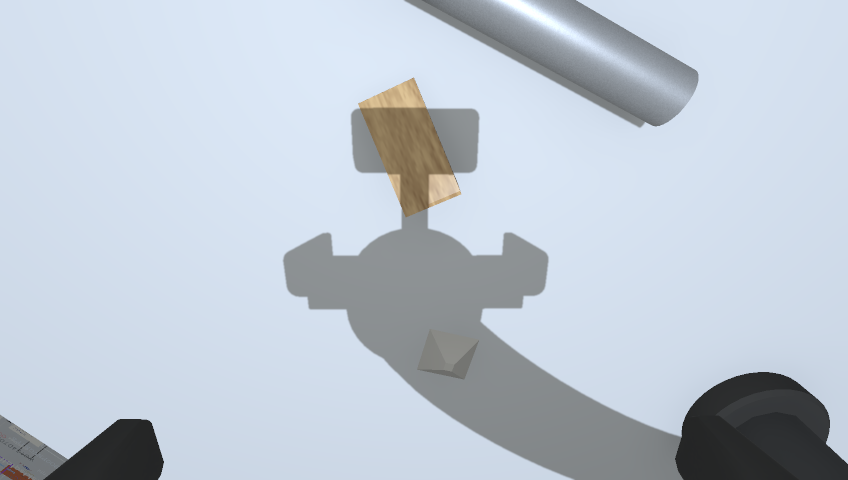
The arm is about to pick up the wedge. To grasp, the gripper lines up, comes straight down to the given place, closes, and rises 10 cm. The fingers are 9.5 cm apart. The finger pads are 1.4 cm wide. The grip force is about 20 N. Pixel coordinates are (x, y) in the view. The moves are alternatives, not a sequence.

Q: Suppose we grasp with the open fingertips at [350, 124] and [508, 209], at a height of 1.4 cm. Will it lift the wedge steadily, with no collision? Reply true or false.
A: false

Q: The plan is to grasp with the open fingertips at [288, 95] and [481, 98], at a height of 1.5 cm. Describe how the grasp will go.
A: The fingers miss it, and close on air.

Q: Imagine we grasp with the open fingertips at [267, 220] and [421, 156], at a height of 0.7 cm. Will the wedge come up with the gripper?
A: No.

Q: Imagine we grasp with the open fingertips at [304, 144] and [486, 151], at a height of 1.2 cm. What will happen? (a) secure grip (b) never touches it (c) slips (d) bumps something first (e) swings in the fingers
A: c

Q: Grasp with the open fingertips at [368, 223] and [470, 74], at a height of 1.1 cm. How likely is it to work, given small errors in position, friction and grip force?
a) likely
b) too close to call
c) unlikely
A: b

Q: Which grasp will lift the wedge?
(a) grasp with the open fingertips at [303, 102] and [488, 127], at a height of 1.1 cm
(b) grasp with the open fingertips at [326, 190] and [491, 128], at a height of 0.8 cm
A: (b)

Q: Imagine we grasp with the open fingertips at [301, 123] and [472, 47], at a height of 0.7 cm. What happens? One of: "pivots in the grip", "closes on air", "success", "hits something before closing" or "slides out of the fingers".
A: hits something before closing
